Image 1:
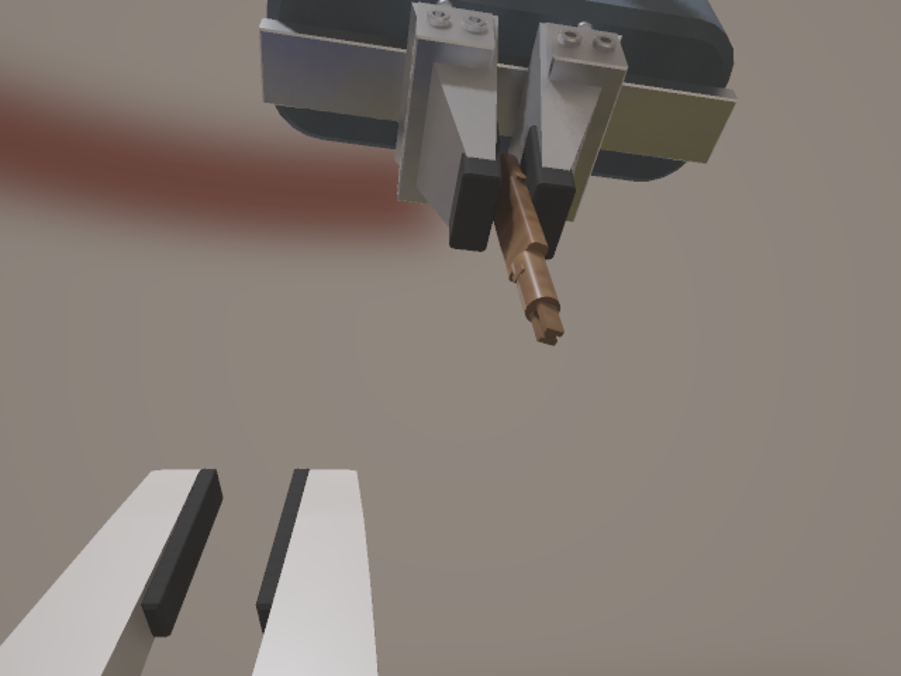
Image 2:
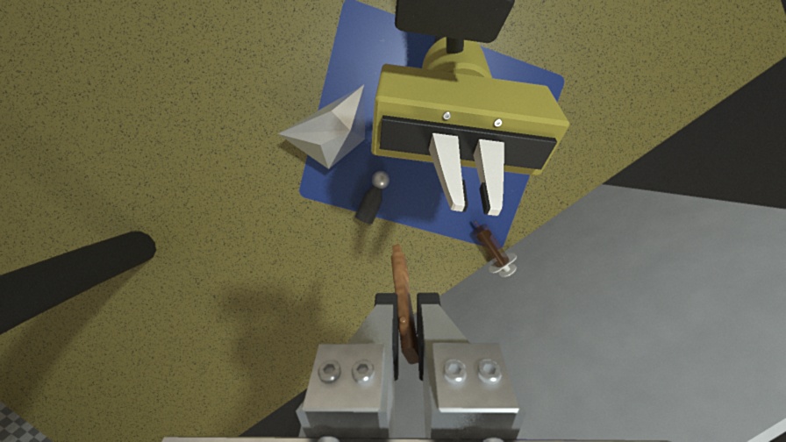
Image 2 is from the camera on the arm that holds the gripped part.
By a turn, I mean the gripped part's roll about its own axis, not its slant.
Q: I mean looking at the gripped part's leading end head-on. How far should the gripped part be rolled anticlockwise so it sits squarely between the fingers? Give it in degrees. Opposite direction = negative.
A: 17

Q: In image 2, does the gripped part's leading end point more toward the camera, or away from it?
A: Away
